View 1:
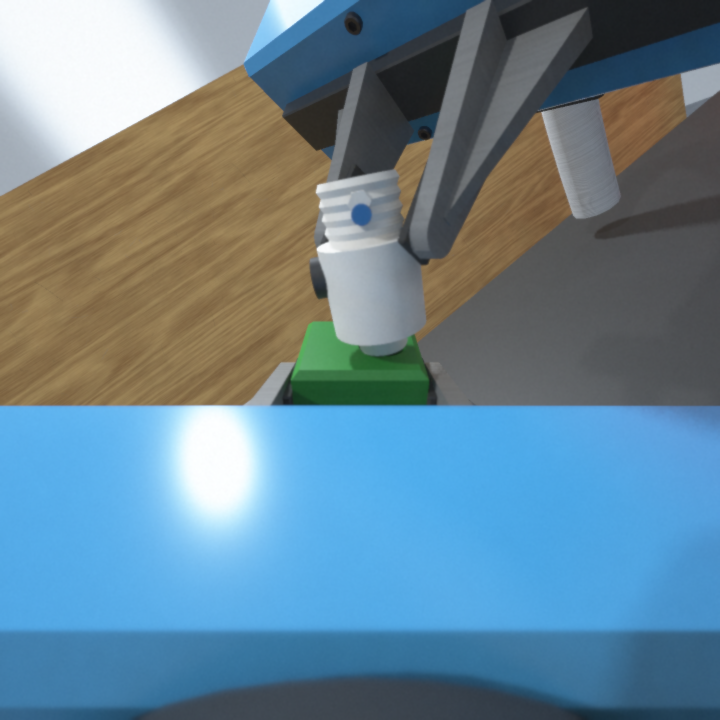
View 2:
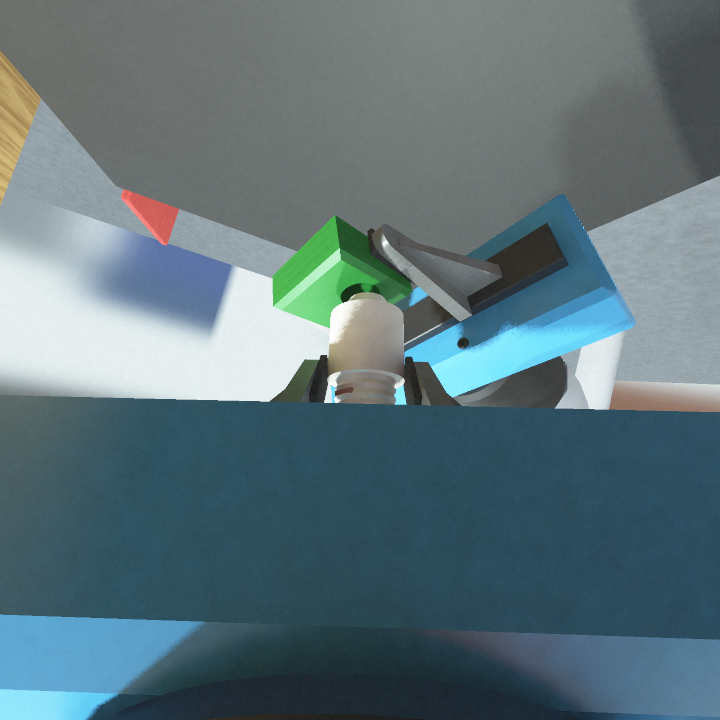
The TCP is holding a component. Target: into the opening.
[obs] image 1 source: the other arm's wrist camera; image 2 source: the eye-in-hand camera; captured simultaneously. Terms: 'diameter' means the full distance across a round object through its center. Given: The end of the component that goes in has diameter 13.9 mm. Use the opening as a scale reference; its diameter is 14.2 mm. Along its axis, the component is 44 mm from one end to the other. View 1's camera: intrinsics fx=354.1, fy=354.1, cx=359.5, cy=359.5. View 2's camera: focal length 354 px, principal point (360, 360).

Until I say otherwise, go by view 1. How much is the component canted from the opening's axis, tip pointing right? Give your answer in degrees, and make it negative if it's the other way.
10.4
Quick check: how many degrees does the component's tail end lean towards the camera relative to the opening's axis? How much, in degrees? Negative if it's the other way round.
-1.6
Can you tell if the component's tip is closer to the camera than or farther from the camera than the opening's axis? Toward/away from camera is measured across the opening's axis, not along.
closer
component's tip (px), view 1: (383, 345)
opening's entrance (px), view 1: (382, 345)
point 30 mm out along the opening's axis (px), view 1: (385, 242)
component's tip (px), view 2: (367, 301)
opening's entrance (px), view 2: (360, 295)
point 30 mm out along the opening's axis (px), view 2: (372, 372)
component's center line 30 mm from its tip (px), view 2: (365, 381)
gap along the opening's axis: 2 mm
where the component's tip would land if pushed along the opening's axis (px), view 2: (366, 298)
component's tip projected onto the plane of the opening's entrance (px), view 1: (383, 350)
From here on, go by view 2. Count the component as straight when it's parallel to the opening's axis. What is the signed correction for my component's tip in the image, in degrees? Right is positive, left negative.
-9.4°
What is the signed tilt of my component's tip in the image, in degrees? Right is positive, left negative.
9.4°
